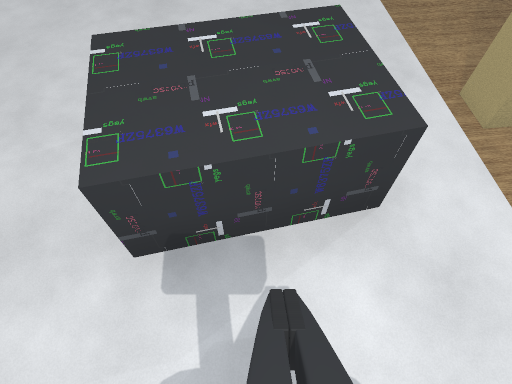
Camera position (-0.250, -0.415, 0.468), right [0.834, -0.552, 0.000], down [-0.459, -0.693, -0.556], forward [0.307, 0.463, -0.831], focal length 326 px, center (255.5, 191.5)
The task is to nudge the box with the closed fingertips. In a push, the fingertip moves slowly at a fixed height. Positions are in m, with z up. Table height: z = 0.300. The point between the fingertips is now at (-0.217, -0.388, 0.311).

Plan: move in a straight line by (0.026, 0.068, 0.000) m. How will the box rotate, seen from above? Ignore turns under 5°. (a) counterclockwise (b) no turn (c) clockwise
b

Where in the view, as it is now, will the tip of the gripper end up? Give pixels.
(250, 183)
